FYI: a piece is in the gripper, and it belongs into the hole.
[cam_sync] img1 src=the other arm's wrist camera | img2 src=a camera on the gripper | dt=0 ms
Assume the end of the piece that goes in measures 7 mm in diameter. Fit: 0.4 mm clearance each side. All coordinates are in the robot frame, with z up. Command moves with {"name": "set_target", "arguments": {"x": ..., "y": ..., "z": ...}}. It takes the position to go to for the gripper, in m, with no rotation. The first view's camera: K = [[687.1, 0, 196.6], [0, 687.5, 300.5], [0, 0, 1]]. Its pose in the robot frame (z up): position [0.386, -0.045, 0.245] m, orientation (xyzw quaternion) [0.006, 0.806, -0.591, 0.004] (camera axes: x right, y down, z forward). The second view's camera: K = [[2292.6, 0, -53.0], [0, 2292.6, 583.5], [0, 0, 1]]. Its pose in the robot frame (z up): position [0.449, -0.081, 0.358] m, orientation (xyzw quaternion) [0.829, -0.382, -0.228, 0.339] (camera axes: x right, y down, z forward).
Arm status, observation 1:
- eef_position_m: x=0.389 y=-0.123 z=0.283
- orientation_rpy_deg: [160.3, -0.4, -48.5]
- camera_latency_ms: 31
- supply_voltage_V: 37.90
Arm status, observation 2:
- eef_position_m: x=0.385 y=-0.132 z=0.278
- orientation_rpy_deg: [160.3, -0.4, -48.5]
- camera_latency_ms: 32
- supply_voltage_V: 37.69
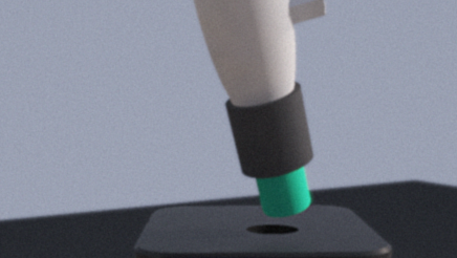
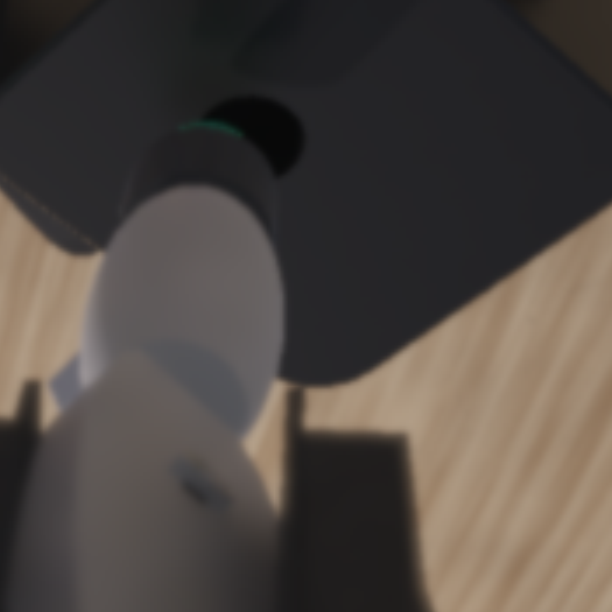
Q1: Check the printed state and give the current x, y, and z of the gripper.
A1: x=0.385 y=-0.132 z=0.278
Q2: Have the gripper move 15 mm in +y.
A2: {"name": "set_target", "arguments": {"x": 0.385, "y": -0.117, "z": 0.278}}
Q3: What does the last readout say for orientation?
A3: [160.3, -0.4, -48.5]
